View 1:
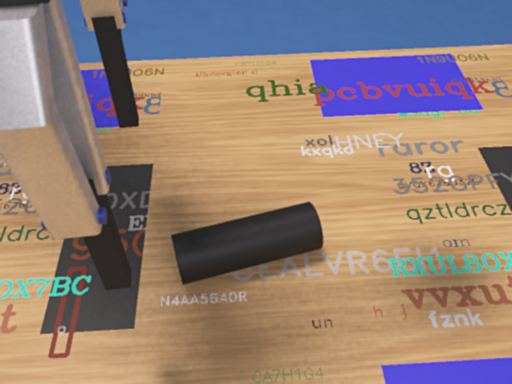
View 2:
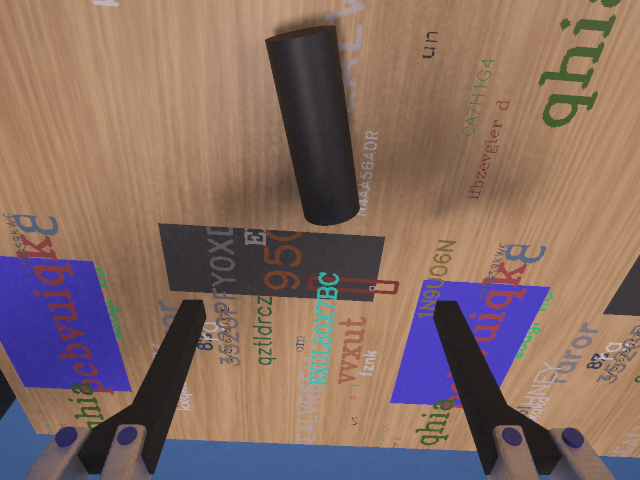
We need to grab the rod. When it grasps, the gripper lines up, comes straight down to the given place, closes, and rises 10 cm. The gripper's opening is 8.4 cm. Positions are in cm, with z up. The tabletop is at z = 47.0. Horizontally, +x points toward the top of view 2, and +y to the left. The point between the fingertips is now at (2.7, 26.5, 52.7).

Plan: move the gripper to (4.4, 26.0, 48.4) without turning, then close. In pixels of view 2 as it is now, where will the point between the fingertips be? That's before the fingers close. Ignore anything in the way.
(330, 210)

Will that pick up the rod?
Yes.
